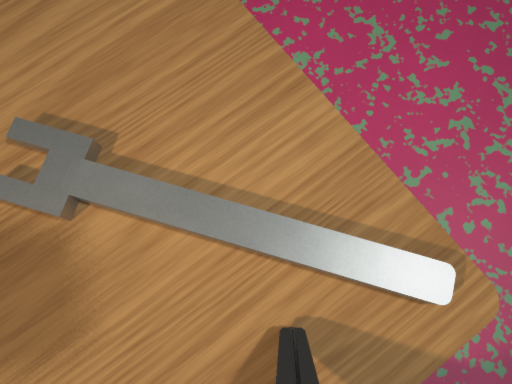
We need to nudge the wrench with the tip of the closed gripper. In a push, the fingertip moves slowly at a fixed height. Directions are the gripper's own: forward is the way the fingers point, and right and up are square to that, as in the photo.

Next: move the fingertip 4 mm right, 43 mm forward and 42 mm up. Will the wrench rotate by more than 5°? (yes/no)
yes
